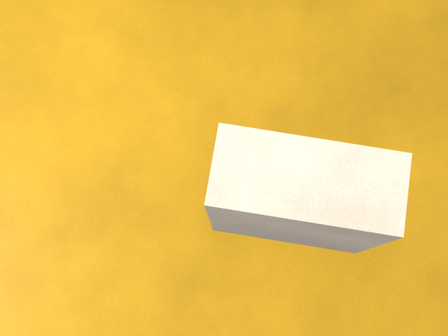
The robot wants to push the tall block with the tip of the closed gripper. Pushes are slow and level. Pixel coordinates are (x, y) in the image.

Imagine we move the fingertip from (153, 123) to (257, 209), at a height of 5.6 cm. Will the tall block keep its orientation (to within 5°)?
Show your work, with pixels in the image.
In the image, it goes mostly right.
The center of mass is at (297, 197). Projected to the push's height, it's at (301, 190).
The push's line passes below the center of mass.
Pushing right, below the center of mass, turns it counterclockwise.
Answer: No
